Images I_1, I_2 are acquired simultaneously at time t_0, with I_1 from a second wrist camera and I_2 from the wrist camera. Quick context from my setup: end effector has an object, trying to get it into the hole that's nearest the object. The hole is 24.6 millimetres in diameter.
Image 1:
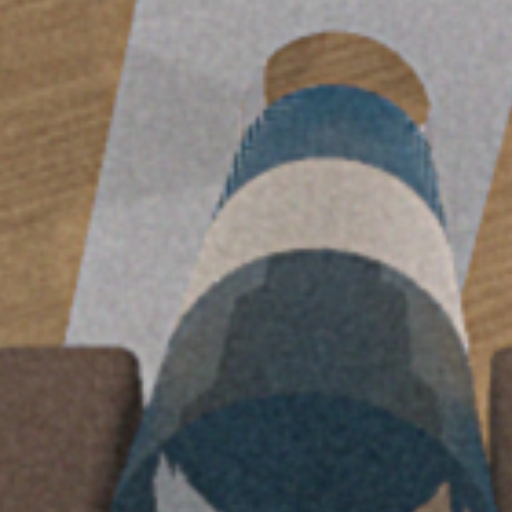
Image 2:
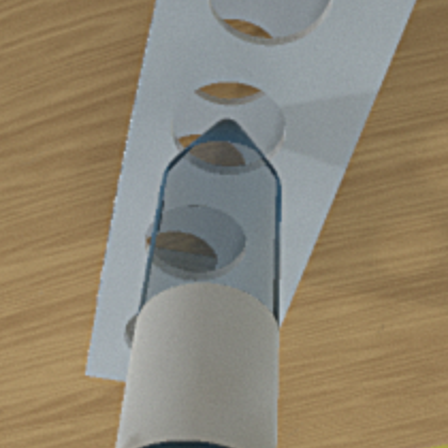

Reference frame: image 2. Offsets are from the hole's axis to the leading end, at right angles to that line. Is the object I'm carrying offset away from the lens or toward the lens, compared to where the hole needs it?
It's offset toward the lens.
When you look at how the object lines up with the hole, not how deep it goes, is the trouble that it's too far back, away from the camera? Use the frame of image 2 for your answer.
No
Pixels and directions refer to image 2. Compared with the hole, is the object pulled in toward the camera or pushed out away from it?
Pulled in
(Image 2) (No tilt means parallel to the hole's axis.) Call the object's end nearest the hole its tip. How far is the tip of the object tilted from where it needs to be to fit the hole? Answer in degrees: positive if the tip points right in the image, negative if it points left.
+2°
